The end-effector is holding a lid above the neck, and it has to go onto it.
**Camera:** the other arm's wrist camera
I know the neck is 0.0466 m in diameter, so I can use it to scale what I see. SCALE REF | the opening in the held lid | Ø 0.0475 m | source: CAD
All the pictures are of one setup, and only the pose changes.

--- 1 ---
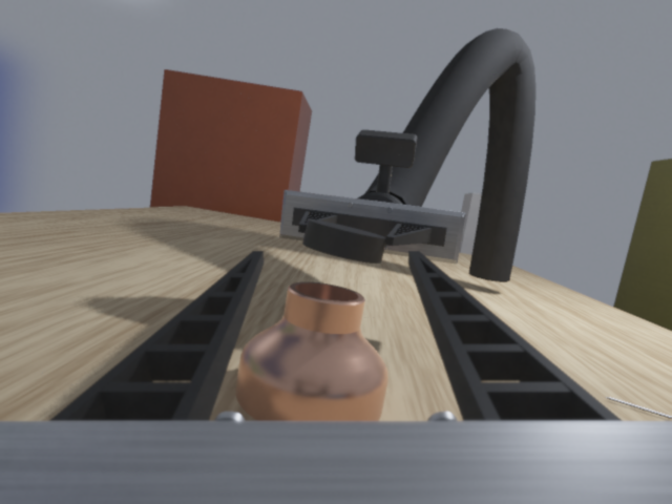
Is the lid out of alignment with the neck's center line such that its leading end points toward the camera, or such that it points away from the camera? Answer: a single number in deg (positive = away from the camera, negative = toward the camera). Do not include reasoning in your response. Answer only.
-1
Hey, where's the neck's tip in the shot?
(327, 291)

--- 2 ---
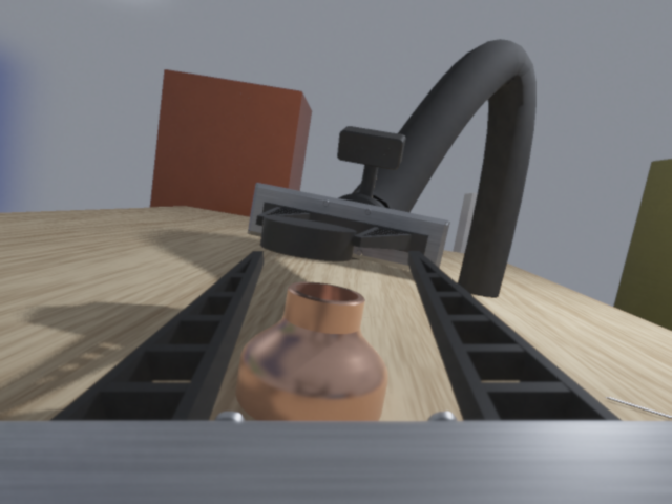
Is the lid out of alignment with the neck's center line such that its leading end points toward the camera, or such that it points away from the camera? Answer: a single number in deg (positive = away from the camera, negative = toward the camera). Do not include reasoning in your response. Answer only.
0
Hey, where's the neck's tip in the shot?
(327, 291)

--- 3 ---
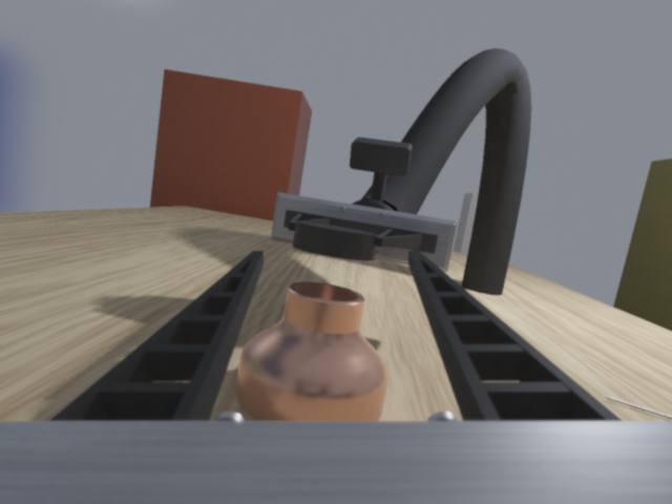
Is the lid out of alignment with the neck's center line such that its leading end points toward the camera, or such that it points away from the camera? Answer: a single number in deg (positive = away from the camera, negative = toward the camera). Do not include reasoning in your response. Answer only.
-2
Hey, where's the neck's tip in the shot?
(327, 291)

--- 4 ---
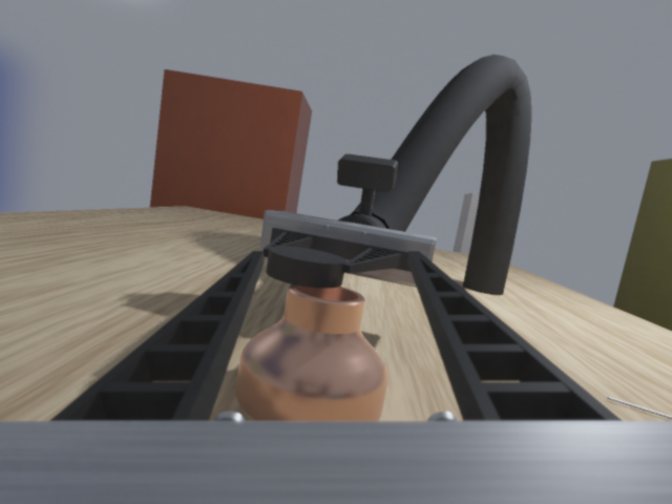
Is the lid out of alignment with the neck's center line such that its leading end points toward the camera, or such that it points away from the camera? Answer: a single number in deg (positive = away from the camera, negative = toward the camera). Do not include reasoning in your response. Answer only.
1
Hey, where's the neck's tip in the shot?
(327, 291)

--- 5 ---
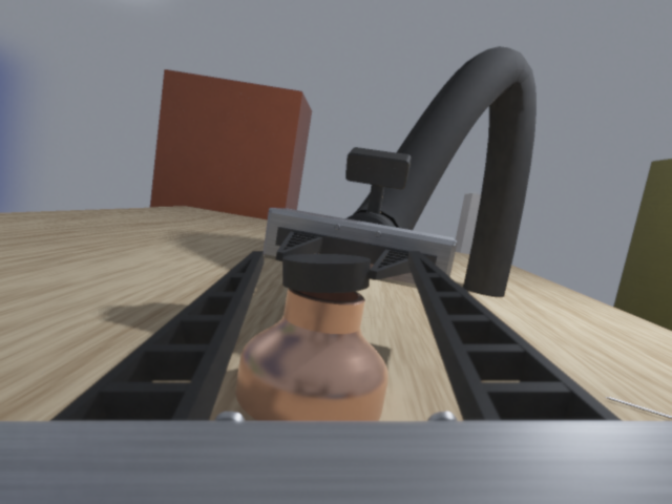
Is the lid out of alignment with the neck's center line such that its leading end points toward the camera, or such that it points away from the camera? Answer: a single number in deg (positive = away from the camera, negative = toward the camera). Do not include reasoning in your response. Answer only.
-2
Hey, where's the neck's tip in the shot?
(327, 291)

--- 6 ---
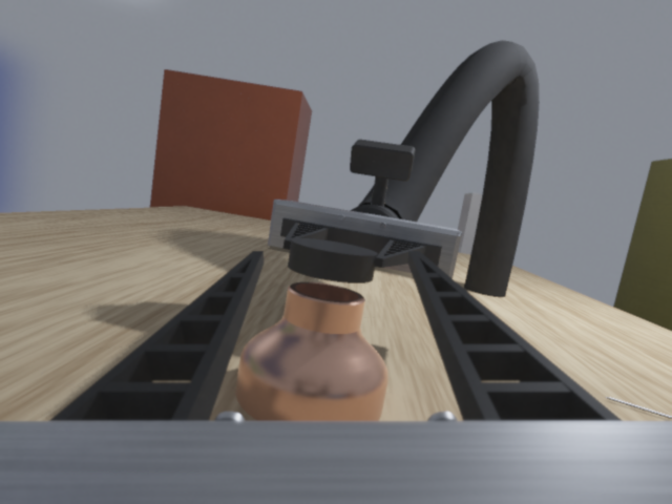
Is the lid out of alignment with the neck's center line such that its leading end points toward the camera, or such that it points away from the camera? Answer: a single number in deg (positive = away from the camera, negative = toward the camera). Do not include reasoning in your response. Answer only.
0
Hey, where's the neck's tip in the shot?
(327, 291)

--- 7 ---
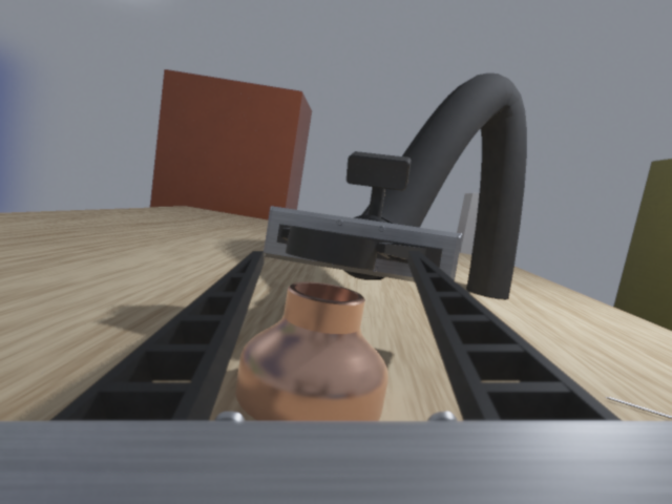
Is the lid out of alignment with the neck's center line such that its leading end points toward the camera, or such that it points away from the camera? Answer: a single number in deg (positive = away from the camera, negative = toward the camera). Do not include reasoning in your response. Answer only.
-6
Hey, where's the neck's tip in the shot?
(327, 291)

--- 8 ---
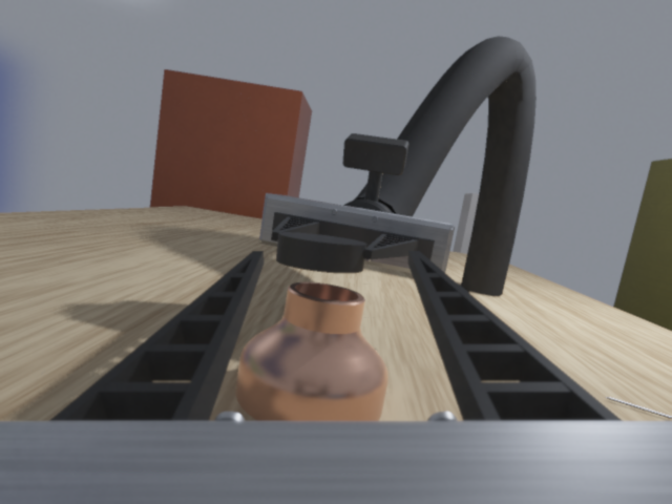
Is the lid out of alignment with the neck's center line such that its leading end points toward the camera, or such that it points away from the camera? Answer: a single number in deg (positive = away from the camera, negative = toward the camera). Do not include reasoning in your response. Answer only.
-1
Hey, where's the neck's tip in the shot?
(327, 291)
